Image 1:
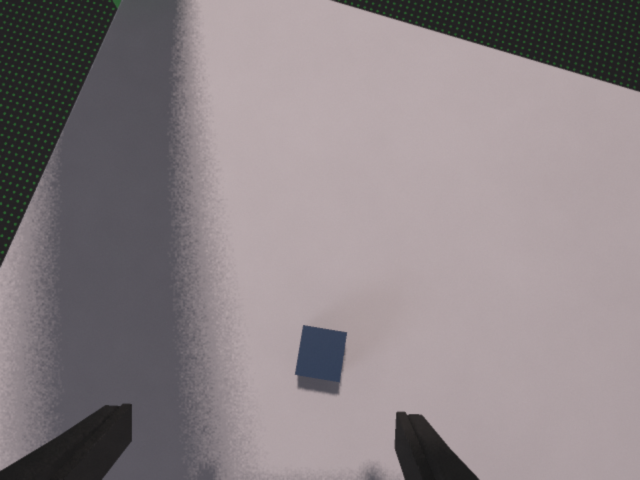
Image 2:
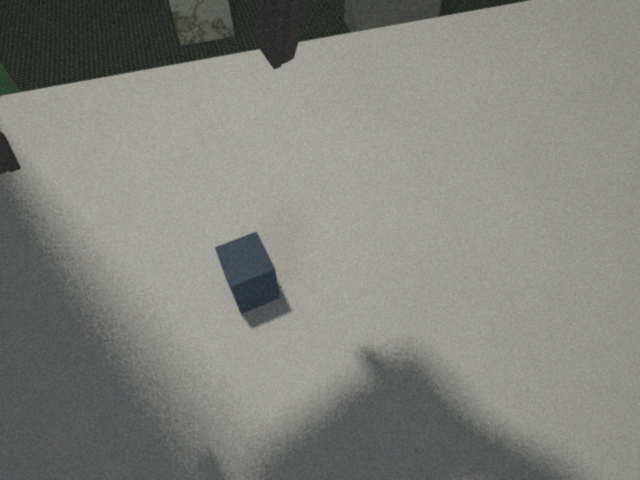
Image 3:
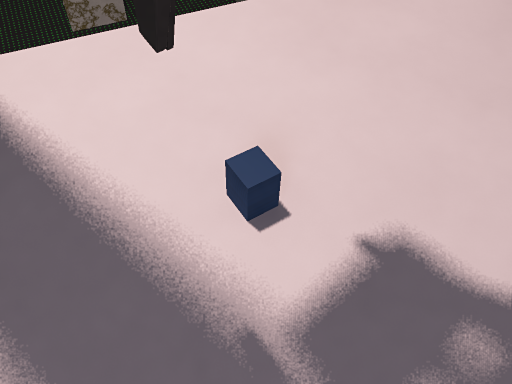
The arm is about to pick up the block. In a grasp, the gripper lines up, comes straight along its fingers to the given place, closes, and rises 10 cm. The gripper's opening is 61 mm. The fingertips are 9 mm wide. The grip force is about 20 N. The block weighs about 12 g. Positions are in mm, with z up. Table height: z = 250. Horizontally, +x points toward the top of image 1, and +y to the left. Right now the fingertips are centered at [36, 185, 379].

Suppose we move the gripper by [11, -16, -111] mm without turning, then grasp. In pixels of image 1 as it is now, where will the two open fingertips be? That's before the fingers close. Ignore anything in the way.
[258, 350] and [387, 354]

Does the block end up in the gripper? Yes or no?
Yes
